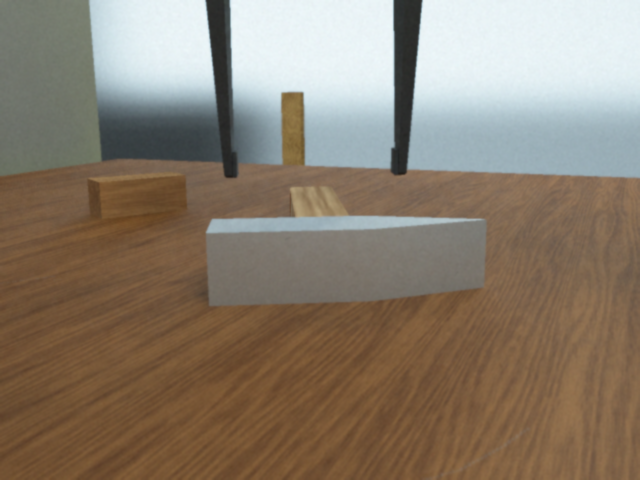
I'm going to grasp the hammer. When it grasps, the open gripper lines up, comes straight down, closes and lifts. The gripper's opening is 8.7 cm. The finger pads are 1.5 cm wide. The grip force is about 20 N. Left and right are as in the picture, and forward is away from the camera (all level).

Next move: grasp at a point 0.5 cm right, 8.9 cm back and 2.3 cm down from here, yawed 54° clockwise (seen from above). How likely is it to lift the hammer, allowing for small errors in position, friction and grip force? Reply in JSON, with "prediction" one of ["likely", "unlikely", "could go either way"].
{"prediction": "likely"}
